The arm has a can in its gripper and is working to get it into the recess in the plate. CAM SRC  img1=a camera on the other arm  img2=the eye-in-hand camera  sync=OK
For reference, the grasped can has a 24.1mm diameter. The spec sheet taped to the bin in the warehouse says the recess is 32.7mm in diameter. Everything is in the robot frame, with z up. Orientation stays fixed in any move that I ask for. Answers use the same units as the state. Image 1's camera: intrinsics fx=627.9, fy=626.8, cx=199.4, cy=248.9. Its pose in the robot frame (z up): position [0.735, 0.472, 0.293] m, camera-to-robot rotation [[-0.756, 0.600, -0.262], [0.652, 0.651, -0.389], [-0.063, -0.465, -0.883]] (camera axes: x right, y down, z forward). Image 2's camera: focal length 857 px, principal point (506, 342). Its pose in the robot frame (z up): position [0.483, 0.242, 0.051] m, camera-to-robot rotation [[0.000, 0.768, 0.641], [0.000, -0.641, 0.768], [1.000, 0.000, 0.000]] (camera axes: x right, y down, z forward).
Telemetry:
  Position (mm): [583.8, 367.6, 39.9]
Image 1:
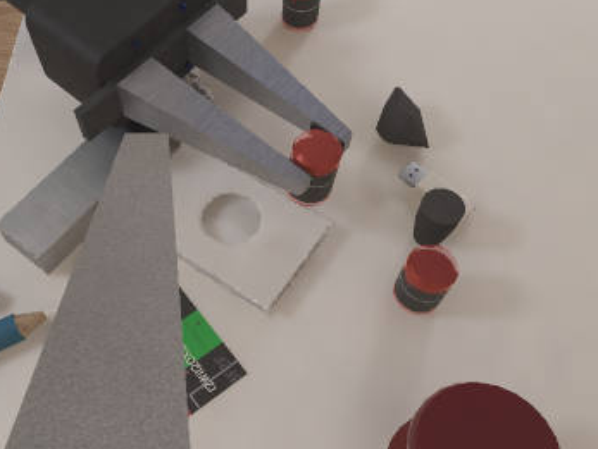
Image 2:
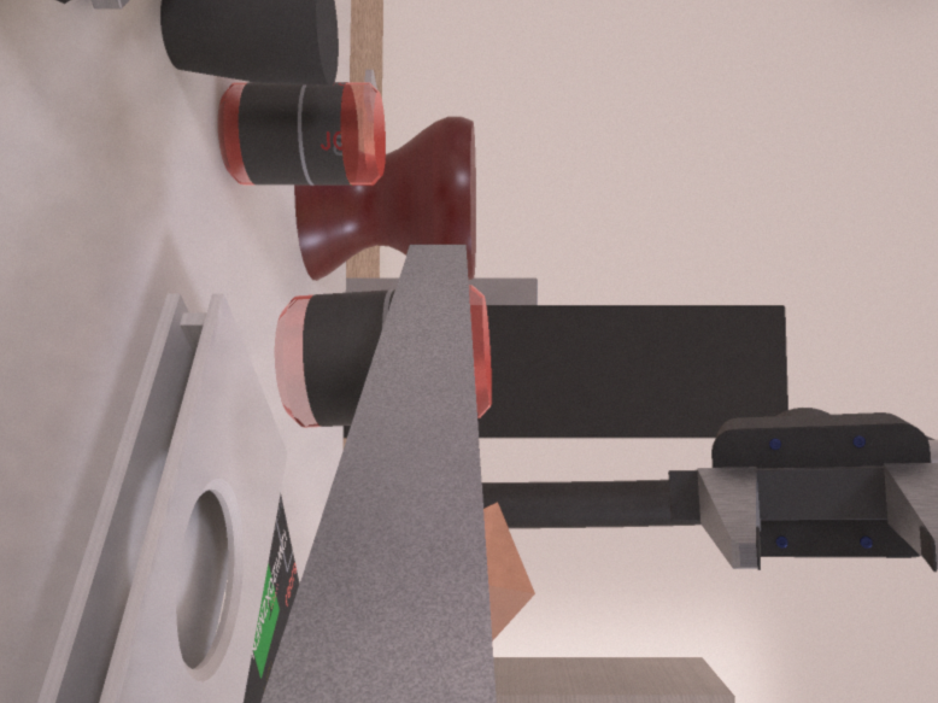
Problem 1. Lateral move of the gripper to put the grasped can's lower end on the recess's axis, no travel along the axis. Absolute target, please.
[618.0, 345.4, 39.9]
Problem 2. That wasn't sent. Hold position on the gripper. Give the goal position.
[583.8, 367.6, 39.9]
